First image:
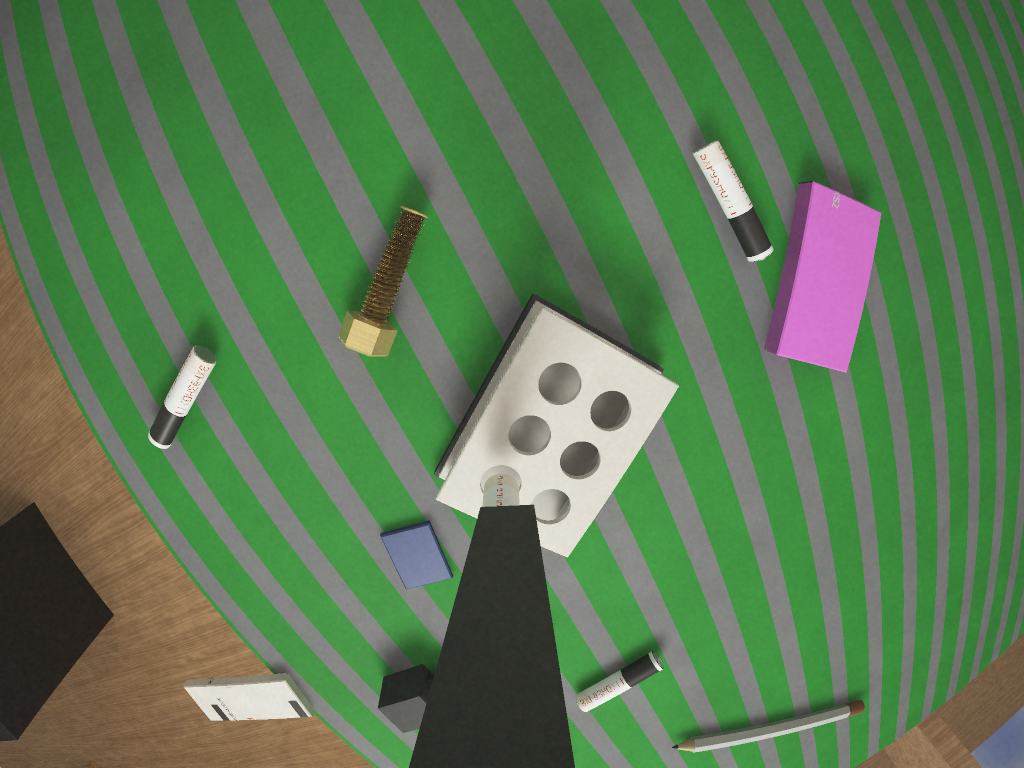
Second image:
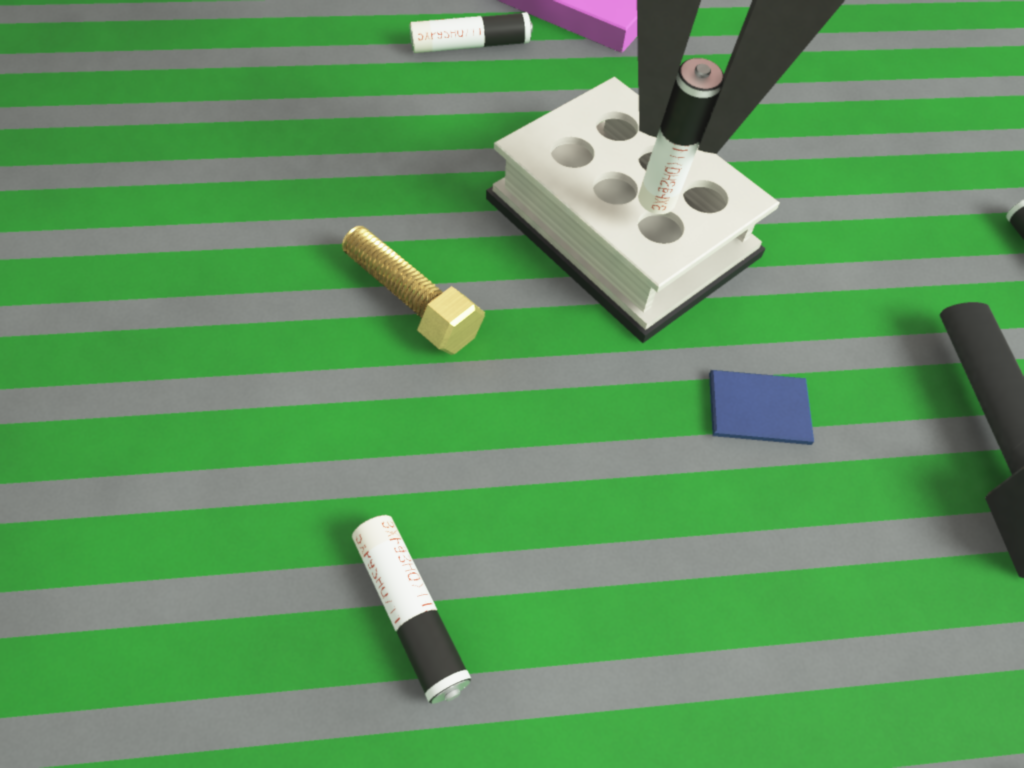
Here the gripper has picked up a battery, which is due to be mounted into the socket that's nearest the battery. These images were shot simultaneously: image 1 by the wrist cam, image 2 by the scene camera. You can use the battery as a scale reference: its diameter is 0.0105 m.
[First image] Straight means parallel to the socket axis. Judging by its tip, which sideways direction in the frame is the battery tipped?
Right
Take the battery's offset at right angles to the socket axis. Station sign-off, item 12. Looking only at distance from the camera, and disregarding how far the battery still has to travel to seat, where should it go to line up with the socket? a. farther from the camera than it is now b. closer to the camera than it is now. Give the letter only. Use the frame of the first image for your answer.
a
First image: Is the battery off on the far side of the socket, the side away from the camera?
No
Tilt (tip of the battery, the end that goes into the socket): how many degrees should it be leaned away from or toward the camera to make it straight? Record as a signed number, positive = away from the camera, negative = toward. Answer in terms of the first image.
3.0°
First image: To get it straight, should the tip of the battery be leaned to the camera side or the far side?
Lean it 3.0° to the far side.
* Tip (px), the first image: (501, 488)
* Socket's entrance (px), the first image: (500, 484)
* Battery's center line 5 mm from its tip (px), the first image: (501, 496)
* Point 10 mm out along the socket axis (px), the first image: (502, 498)
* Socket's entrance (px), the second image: (661, 225)
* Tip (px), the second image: (656, 199)
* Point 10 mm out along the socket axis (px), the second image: (668, 200)
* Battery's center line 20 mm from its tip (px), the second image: (675, 148)
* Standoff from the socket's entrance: 9.3 mm
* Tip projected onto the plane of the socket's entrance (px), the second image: (650, 223)
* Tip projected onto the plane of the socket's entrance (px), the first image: (500, 475)
